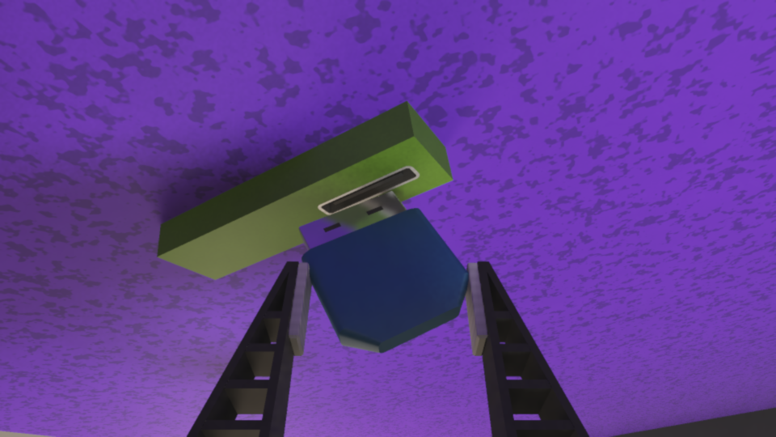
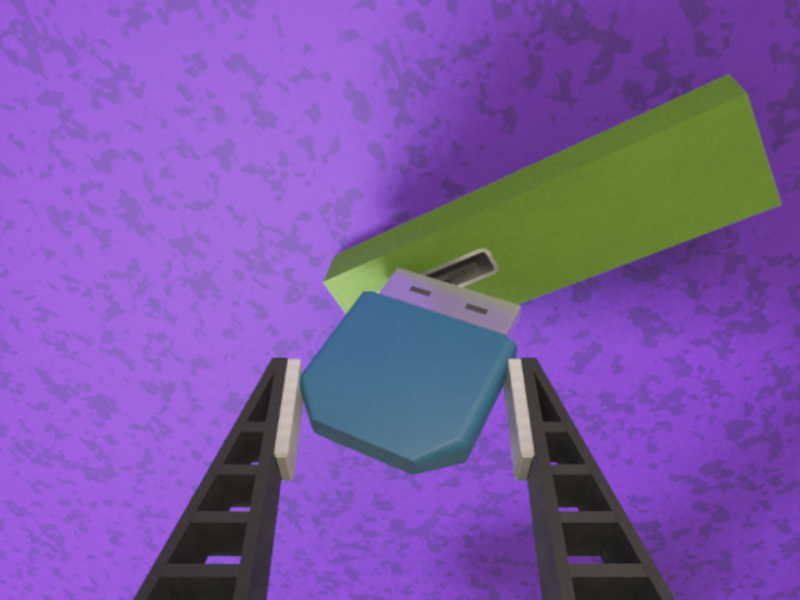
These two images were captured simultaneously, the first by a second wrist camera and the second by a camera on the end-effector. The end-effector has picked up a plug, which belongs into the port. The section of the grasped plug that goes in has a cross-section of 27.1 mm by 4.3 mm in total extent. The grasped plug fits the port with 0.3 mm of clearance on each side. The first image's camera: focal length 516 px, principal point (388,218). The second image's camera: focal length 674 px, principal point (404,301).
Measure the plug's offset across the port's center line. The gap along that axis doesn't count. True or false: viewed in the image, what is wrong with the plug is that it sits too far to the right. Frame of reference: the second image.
True
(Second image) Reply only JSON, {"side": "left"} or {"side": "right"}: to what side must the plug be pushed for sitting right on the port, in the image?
{"side": "left"}
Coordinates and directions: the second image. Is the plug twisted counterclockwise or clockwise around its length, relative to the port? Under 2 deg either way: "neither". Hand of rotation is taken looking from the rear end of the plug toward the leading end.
Clockwise
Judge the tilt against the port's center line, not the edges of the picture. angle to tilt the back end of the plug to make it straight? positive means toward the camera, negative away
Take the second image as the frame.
+13.9°
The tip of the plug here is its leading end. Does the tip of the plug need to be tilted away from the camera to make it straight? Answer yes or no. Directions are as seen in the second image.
yes
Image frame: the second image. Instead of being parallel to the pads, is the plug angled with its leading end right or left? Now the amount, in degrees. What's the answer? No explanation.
Right, 26.6 deg
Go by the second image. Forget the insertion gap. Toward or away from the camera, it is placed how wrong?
Too much toward the camera
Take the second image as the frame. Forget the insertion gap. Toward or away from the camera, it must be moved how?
Away from the camera
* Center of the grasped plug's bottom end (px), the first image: (347,213)
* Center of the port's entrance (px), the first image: (367,191)
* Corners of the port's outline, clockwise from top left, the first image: (319,206), (408,167), (417,176), (330,214)
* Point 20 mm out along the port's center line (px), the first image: (376,258)
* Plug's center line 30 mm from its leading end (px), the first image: (400,297)
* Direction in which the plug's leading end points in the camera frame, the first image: [-0.45, -0.65, 0.62]
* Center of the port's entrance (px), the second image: (430,285)
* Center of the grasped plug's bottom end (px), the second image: (457,292)
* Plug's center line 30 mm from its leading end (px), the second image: (388,404)
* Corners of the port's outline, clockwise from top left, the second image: (368,299), (484,250), (495,269), (380,316)
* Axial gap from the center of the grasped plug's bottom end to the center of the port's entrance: 5 mm
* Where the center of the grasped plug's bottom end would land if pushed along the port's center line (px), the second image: (458,279)
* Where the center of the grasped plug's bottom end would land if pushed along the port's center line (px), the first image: (345,197)
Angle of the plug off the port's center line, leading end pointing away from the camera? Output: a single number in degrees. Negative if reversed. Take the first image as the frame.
12.0
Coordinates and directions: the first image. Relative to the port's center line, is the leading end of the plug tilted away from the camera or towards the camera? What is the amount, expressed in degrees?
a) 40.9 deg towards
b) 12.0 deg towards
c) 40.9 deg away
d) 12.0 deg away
d
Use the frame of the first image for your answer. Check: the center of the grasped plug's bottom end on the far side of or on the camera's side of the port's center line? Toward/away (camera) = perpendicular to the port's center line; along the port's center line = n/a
Far side
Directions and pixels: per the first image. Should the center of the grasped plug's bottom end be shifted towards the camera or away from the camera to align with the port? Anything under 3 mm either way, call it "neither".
neither
